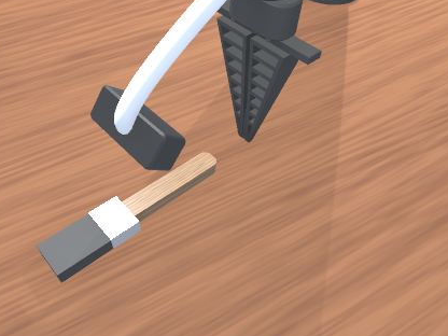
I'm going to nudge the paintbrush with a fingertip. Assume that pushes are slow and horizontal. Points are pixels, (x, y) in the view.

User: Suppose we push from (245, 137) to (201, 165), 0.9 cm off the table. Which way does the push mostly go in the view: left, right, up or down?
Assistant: left

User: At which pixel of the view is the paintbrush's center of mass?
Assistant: (128, 213)

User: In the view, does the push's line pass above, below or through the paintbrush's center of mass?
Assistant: Through it

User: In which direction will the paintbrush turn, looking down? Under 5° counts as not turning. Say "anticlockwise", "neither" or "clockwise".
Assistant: neither
